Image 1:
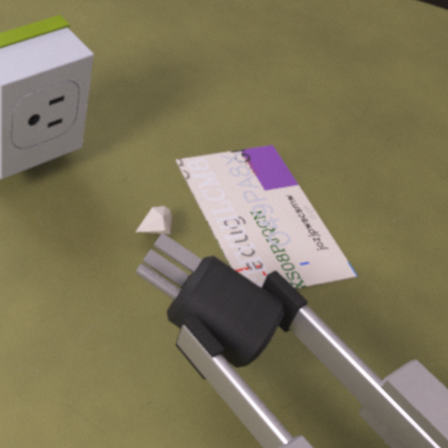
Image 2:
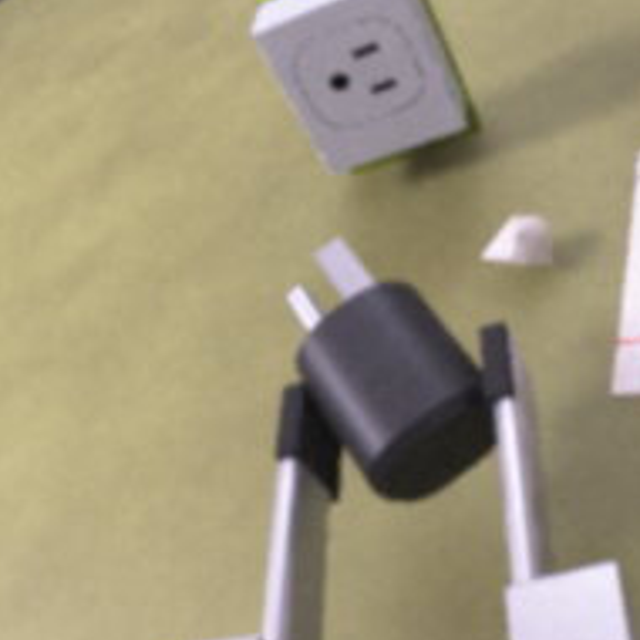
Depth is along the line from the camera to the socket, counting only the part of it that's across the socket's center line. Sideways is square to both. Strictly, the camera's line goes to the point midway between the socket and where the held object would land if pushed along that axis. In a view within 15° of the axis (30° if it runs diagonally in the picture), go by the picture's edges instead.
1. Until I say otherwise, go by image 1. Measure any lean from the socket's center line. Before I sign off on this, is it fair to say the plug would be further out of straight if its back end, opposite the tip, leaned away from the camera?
Yes

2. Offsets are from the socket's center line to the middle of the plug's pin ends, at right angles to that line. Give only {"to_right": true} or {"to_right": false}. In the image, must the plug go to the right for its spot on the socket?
{"to_right": true}

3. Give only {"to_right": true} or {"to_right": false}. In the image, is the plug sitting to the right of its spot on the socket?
{"to_right": false}

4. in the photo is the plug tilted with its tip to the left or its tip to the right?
left
